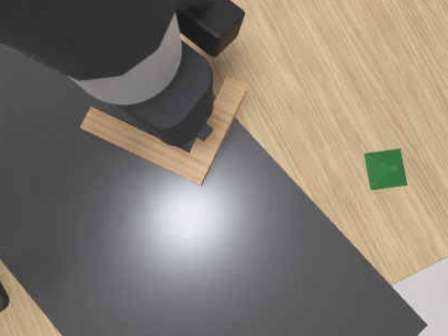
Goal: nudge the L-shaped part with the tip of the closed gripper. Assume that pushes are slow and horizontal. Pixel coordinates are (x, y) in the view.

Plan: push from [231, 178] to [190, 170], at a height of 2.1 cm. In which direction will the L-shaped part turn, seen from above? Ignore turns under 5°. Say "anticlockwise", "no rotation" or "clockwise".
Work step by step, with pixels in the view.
In the view, it goes mostly left.
The center of mass is at [176, 137].
The push's line passes below the center of mass.
Pushing left, below the center of mass, turns it clockwise.
Answer: clockwise
